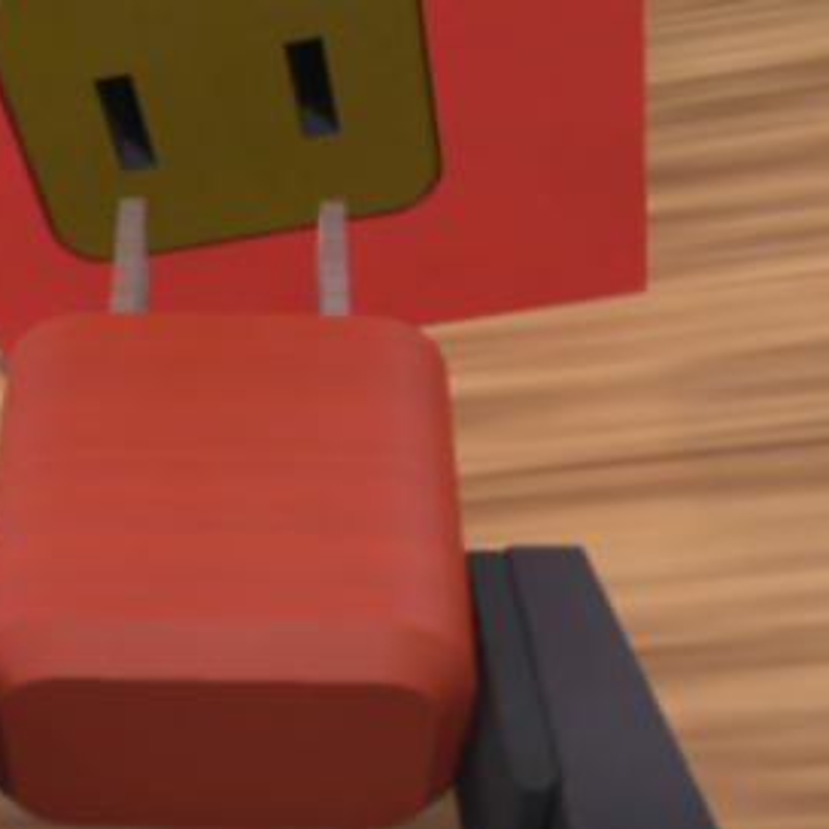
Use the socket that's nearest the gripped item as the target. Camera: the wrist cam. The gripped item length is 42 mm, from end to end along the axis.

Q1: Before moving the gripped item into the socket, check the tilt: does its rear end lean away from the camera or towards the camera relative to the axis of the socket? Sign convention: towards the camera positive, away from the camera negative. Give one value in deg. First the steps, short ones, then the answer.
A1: Tip at (231, 238)
30 mm back along its center line: (223, 583)
If it were straight, that would be at (229, 597)
The difference has a component of 13.5 px towards the camera
At about 11.66 px/mm, that's 13.5 / 11.66 = 1.2 mm
Its rear end leans asin(1.2 / 30) = 2° that way, so its tip points away from the camera
=> 2

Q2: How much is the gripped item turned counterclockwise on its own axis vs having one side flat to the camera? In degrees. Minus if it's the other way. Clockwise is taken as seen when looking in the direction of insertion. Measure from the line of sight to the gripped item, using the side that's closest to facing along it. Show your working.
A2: Across its tip, its midline runs from (122, 236) to (341, 239)
Square to the camera, that would run from (122, 235) to (340, 240)
So it's rolled about 1° counterclockwise
=> 1

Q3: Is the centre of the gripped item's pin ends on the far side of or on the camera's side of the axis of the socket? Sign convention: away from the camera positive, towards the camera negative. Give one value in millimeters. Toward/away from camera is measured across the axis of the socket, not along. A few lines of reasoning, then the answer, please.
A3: Tip at (231, 238), socket at (218, 107)
Gap along the axis ≈ 9.3 mm
Pushed straight in, it lands at (232, 149)
Its miss has a component of 42.1 px away from the camera
Scale that way ≈ 12.85 px/mm
Offset = 42.1 / 12.85 = 3.3 mm
=> 3.3

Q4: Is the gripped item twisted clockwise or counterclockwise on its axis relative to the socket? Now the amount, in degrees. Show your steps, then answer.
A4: Across its tip, its midline runs from (122, 236) to (341, 239)
Matched to the socket, that would run from (126, 256) to (339, 219)
So it's rolled about 12° clockwise
=> clockwise, 12°

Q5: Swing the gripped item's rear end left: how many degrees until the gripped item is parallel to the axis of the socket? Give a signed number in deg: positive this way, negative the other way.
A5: -1
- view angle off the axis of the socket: 35°
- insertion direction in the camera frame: [0.01, -0.82, 0.57]
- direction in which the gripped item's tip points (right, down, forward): [0.02, -0.80, 0.60]
